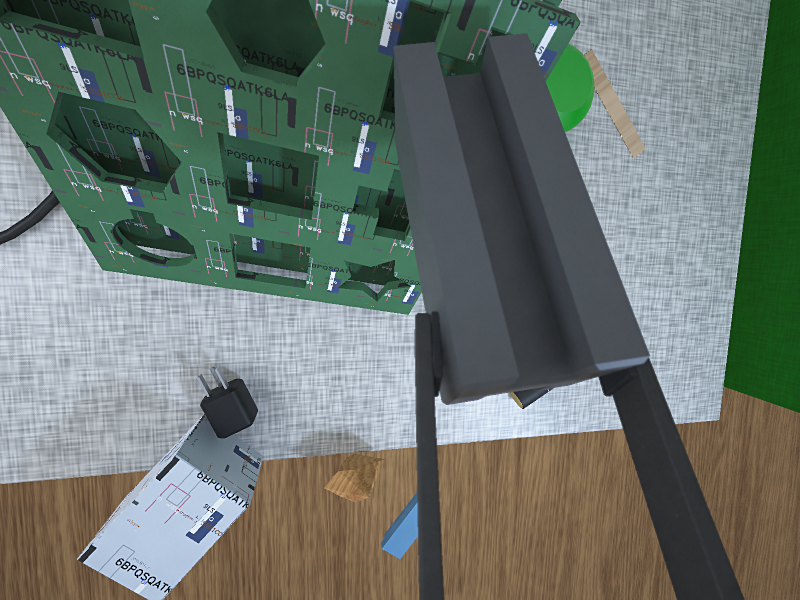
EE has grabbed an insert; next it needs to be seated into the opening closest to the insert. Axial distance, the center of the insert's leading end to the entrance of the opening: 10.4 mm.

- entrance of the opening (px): [447, 84]
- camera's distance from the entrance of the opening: 16.1 cm
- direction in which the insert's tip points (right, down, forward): [-0.15, -0.92, 0.35]
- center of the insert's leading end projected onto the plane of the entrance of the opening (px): [450, 78]
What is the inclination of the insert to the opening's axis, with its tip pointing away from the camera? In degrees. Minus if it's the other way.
-14
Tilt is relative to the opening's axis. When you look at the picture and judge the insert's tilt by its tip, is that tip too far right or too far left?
The tip is too far left.
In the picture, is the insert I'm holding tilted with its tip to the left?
Yes
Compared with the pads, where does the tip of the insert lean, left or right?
left
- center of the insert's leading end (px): [451, 93]
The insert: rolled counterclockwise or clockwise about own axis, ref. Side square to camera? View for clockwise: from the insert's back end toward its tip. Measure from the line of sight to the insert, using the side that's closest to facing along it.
clockwise
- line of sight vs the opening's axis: 29 degrees
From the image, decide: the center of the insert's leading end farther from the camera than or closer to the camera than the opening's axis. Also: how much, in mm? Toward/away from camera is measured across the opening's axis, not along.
2 mm closer
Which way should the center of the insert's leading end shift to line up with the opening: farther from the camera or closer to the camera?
farther
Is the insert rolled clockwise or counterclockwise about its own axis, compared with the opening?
counterclockwise
